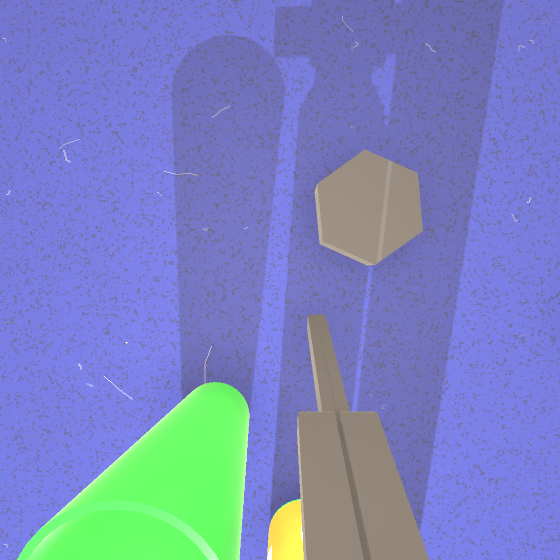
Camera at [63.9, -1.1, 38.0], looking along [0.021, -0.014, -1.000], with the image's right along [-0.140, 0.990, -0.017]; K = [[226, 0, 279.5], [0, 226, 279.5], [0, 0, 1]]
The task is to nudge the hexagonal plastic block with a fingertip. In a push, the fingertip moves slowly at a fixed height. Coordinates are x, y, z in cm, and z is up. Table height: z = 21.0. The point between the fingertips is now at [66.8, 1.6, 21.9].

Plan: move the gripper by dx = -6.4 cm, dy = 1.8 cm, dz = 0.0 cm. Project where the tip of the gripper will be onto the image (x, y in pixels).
[354, 234]

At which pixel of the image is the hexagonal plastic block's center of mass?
[366, 210]

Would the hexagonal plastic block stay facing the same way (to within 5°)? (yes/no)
yes
